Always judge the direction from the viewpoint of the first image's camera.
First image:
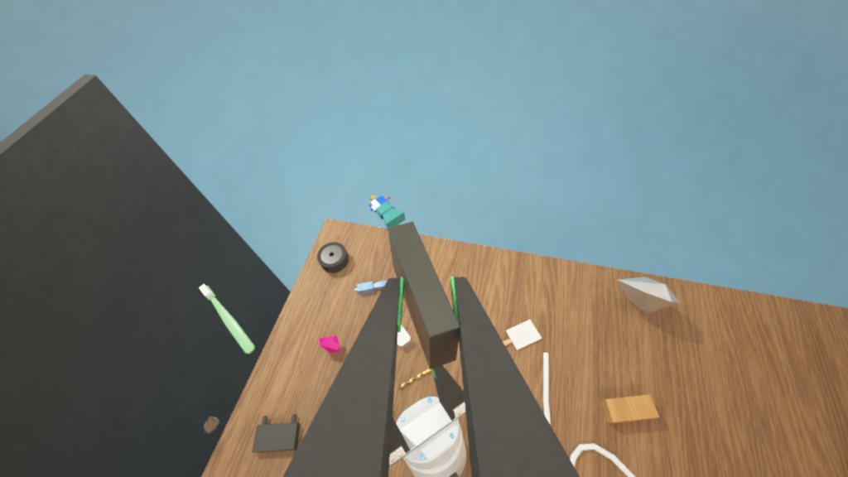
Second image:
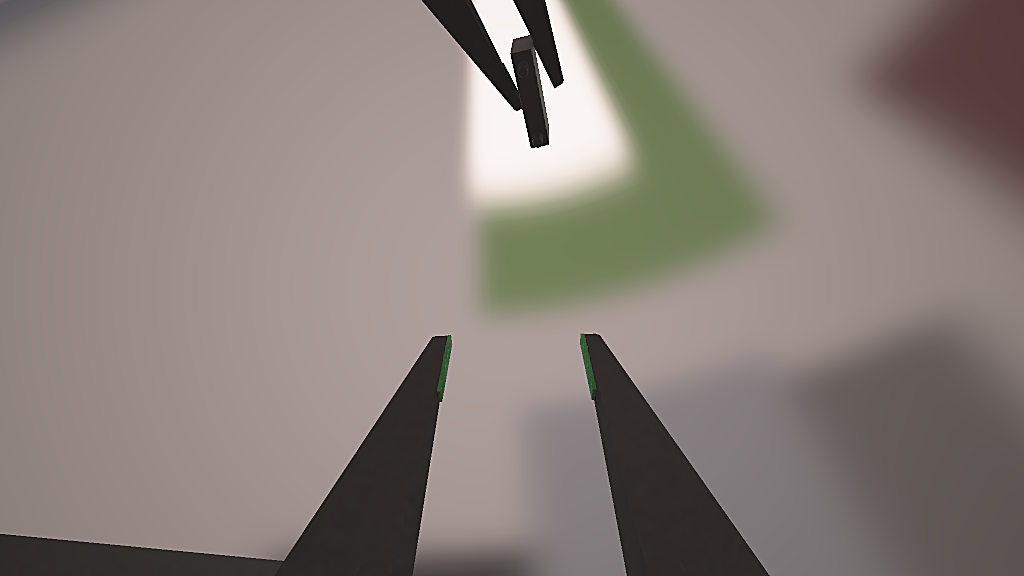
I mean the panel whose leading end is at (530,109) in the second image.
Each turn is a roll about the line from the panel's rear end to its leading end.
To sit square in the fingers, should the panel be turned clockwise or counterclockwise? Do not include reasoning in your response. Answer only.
Clockwise
